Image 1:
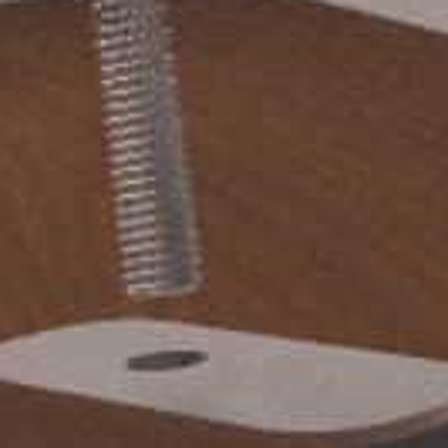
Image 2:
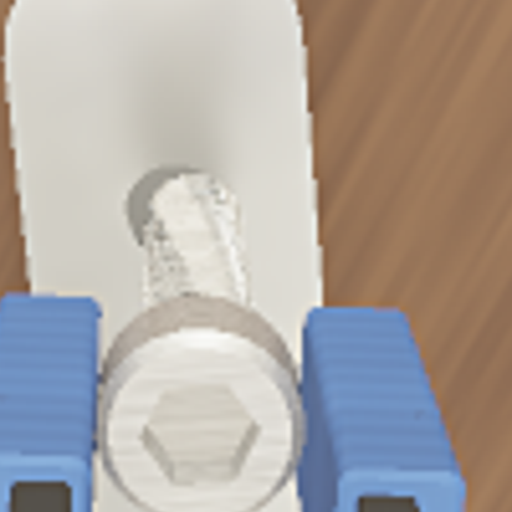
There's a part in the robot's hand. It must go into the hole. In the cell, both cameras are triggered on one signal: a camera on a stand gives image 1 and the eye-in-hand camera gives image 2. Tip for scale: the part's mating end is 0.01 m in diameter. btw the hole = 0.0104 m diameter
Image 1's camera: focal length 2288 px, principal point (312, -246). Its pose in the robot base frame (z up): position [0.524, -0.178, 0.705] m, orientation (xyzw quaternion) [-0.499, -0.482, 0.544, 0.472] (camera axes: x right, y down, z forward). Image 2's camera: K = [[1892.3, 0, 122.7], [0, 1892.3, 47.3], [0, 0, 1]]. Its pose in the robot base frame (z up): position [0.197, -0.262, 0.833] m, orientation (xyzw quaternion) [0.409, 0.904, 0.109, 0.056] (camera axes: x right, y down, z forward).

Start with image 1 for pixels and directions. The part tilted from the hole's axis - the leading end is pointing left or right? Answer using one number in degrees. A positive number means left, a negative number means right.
-2
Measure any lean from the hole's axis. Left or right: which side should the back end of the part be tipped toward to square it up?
Right
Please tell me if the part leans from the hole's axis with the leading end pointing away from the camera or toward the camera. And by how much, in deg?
Toward, 2°
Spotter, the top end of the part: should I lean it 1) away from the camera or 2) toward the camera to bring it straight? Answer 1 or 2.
2
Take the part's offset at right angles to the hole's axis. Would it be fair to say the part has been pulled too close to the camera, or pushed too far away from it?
pushed
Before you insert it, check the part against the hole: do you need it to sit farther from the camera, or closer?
Closer
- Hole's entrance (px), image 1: (165, 360)
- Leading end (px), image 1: (165, 290)
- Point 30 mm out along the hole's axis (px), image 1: (145, 116)
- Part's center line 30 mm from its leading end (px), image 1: (134, 49)
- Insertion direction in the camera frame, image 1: [0.09, 1.00, -0.04]
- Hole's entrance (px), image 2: (174, 211)
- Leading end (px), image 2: (195, 220)
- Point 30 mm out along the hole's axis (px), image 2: (178, 320)
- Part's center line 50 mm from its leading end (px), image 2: (199, 408)
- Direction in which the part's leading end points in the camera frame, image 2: [0.03, -0.20, 0.98]
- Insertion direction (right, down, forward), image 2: [0.01, -0.24, 0.97]
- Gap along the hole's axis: 0.0080 m
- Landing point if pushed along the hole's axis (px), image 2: (193, 195)
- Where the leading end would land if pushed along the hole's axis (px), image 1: (171, 355)
